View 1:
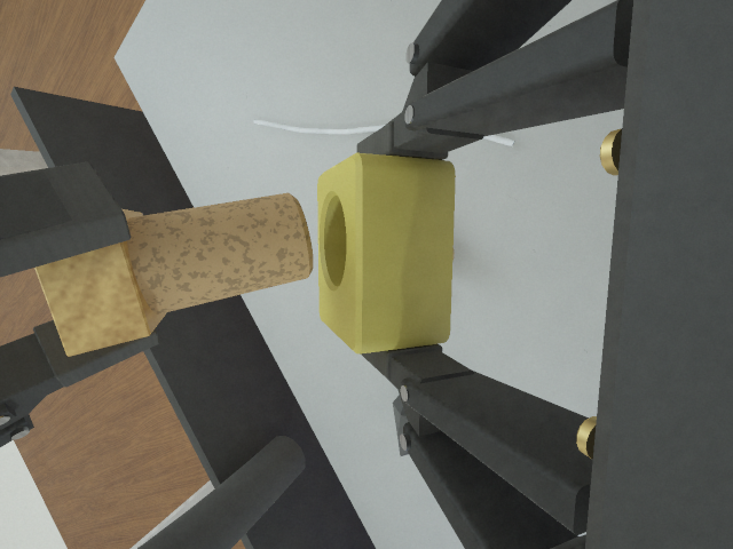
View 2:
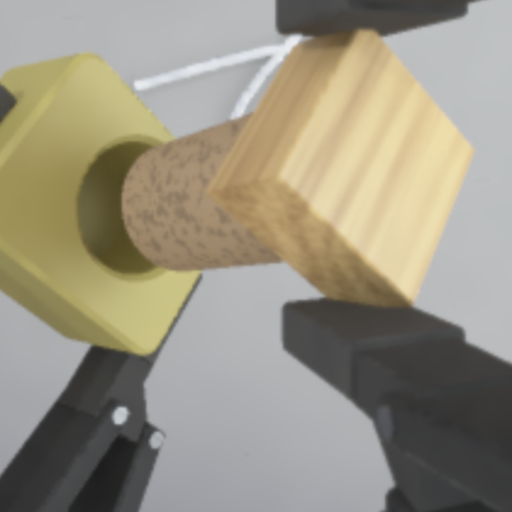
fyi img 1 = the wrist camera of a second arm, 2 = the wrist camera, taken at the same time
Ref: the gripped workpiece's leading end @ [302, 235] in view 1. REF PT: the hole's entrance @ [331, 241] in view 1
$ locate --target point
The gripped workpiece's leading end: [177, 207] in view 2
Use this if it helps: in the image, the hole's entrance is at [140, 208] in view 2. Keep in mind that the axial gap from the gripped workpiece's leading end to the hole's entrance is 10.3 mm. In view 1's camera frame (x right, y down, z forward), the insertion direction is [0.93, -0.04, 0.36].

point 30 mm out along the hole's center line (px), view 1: [246, 242]
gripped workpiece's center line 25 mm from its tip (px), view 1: [231, 249]
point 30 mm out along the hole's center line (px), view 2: [222, 210]
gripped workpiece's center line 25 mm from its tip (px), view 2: [236, 194]
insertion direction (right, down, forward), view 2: [-0.77, -0.02, 0.64]
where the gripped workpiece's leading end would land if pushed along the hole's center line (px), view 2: [150, 207]
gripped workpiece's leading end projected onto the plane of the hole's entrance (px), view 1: [329, 235]
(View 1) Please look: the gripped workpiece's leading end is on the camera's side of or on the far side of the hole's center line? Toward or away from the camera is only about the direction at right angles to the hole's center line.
far side
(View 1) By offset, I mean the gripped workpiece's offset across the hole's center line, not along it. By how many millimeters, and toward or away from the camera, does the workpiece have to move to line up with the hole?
2.1 mm toward the camera.
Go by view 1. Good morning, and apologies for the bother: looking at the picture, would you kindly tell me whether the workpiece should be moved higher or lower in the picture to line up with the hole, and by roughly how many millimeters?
Lower, by 2.4 mm
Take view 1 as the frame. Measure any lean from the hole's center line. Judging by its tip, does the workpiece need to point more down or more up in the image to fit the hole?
down
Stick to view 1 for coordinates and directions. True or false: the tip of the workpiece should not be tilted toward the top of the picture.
True
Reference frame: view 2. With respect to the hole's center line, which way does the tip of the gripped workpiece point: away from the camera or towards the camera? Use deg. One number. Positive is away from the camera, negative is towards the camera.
8.7
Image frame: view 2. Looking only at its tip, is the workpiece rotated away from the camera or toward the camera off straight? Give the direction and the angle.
Away from the camera, 8.7°
